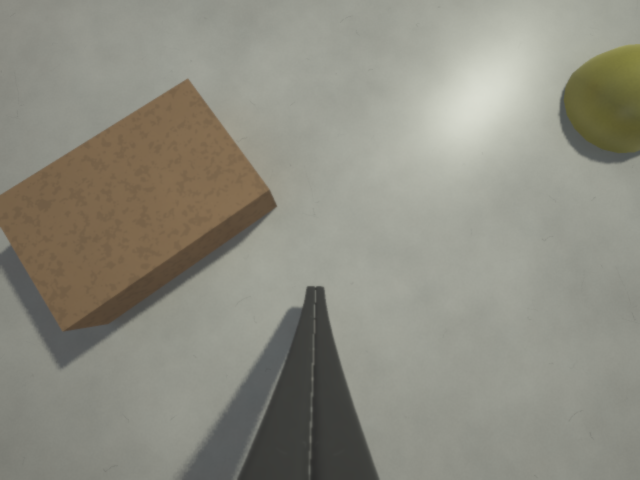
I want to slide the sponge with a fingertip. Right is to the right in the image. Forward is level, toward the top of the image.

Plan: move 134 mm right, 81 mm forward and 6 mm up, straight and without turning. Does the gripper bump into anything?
No.
